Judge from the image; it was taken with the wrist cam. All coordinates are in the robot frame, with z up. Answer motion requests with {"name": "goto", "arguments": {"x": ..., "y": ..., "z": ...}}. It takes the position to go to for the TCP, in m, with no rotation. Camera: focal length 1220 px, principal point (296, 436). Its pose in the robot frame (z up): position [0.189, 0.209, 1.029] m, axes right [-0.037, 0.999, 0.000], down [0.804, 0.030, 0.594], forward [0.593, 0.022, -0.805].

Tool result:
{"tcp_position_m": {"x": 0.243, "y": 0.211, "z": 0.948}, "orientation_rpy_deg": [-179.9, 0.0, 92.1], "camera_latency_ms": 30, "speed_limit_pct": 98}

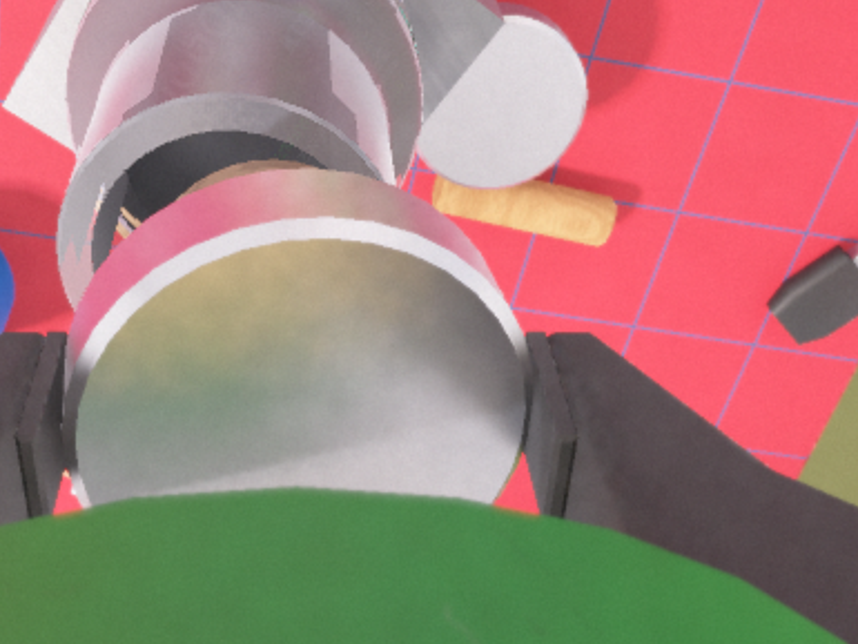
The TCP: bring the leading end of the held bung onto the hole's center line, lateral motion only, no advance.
{"name": "goto", "arguments": {"x": 0.243, "y": 0.208, "z": 0.948}}

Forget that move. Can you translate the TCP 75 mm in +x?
{"name": "goto", "arguments": {"x": 0.318, "y": 0.211, "z": 0.948}}
